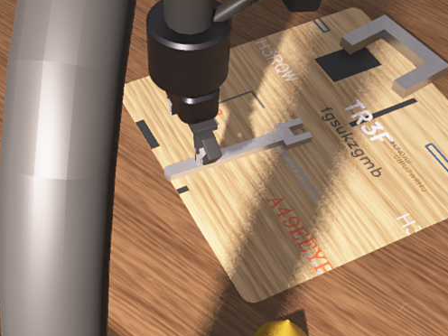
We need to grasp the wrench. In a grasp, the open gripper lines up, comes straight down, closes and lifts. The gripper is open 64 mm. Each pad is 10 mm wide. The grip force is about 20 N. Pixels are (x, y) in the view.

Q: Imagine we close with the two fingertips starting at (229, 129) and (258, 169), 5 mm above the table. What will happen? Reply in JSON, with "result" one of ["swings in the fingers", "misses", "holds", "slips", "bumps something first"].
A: {"result": "holds"}
